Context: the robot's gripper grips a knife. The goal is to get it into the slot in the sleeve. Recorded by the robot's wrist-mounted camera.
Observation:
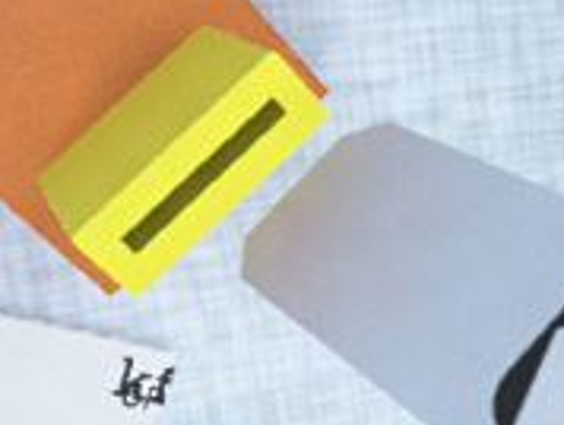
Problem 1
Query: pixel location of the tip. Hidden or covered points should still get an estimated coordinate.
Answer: (294, 187)
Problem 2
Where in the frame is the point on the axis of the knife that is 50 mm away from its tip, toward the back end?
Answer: (477, 294)
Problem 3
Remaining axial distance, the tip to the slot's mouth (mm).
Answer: 21.0 mm
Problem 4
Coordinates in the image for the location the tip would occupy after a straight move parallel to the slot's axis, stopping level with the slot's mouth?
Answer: (254, 159)
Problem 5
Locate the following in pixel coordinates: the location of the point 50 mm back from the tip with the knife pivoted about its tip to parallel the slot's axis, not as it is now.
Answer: (432, 282)
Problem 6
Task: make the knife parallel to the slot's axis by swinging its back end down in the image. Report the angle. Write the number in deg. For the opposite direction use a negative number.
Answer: -2
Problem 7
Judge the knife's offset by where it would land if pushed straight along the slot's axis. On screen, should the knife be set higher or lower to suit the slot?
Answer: lower
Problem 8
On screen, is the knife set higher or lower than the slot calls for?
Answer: higher
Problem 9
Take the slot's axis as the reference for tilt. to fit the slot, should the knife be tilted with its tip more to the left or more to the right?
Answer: right
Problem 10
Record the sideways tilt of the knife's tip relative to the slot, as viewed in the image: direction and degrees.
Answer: Left, 6°
